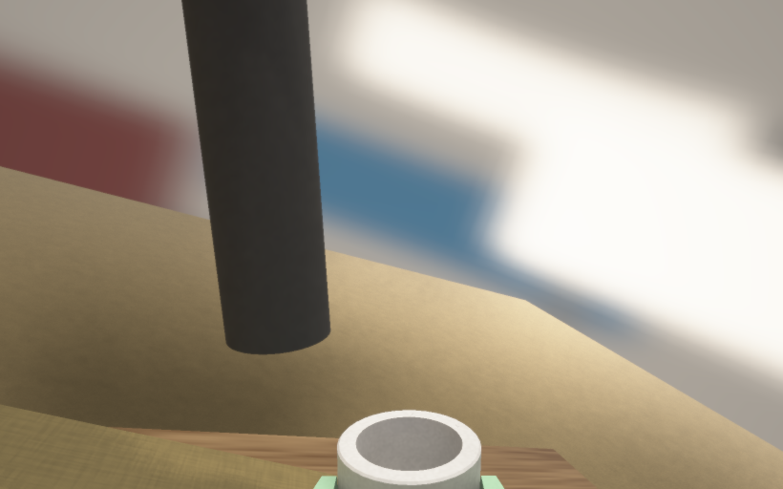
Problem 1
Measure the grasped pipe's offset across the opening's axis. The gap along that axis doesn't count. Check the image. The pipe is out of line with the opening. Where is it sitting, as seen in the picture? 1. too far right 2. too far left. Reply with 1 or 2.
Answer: 2
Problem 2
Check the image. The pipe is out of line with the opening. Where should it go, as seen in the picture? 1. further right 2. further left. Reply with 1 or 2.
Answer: 1
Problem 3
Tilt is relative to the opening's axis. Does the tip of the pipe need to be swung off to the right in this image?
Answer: No.
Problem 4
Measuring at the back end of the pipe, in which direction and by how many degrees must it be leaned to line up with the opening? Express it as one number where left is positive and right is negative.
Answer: -2°
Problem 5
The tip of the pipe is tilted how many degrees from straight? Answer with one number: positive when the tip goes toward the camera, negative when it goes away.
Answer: -3°
